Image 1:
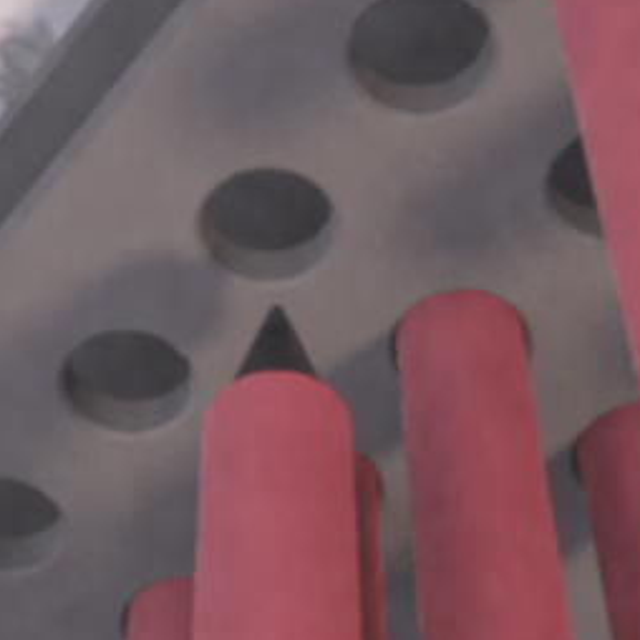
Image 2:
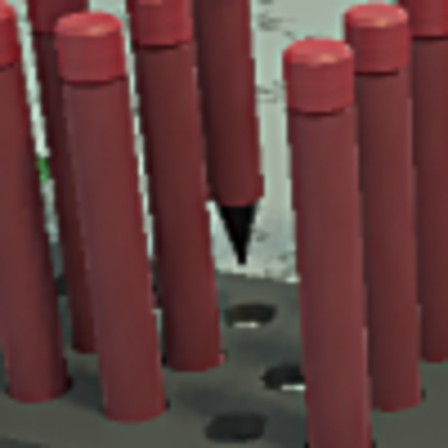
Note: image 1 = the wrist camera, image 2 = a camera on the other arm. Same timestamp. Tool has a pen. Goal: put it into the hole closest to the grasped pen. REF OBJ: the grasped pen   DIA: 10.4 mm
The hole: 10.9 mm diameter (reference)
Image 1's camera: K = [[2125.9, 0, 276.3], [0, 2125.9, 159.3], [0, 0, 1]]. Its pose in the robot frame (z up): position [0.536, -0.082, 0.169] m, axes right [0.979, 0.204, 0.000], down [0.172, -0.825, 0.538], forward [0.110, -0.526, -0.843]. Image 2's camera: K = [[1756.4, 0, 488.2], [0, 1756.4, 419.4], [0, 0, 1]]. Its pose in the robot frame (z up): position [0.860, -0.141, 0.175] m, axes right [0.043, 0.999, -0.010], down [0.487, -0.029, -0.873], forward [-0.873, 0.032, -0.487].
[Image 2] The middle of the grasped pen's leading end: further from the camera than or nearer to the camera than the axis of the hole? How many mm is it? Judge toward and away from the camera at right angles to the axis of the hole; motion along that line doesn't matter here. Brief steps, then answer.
Image 2: leading end at (242, 265), hole at (247, 313)
Image 1: leading end at (276, 310), hole at (268, 229)
Let g be the gap along the axis, d the offset away from image 2's camera, and s the offset to the right in image 2
s ≈ -0.2 mm
In image 2 it looks 9.1 mm out along the axis: 0.9 g + 0.43 d = 9.1
In image 1 it looks 0.7 mm across the axis (right is positive): -1.0 d + 0.08 s = 0.7
Solving: g = 10.5 mm, d = -0.7 mm
Final answer: Nearer, 0.7 mm
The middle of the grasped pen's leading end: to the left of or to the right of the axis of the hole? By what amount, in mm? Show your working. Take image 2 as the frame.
Leading end at (242, 265), hole at (247, 313)
Gap along the axis ≈ 10.4 mm
Pushed straight in, it lands at (246, 315)
Its miss has a component of 1.0 px to the left
Scale that way ≈ 5.27 px/mm
Offset = 1.0 / 5.27 = 0.2 mm
Final answer: Left, 0.2 mm
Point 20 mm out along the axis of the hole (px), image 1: (267, 386)
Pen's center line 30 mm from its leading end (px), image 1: (276, 591)
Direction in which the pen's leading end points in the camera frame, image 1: [0.00, -0.54, 0.84]
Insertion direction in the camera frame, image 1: [0.00, -0.54, 0.84]
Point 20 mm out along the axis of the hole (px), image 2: (239, 216)
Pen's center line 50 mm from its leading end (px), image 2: (219, 2)
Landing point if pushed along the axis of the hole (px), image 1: (276, 232)
